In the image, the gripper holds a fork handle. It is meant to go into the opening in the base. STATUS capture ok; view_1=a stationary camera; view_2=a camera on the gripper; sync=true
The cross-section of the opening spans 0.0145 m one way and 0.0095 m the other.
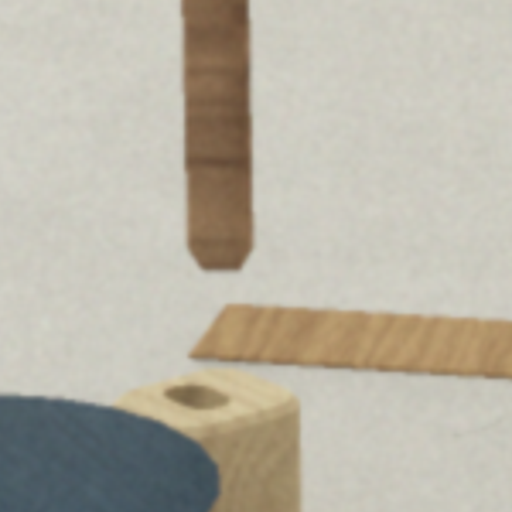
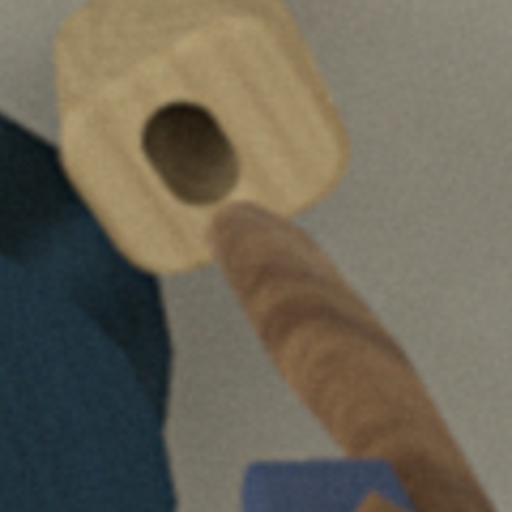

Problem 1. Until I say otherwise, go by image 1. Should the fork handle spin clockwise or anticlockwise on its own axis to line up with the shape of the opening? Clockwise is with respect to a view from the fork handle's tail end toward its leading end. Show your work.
Across its leading end, its midline runs from (202,269) to (239,270)
Matched to the opening, that would run from (208,268) to (233,271)
So it's rolled about 26° anticlockwise
Answer: Clockwise
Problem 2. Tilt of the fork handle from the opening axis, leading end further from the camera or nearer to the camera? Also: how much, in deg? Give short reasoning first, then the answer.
If it were straight, the fork handle would be seen about 73° from end-on
It's seen about 84° from end-on
Its tail end leans 84 - 73 = 11° further from the camera, so its leading end points nearer to the camera
Answer: Nearer, 11°
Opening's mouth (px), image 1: (196,396)
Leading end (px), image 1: (220,269)
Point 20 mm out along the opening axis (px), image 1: (194,293)
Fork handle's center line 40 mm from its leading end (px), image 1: (216,45)
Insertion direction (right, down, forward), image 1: [-0.01, 0.94, 0.35]
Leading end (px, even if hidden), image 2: (256,239)
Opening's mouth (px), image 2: (191,154)
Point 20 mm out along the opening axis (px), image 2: (207,220)
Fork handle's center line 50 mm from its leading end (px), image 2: (345,368)
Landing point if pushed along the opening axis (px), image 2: (231,156)
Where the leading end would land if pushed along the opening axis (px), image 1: (223,396)
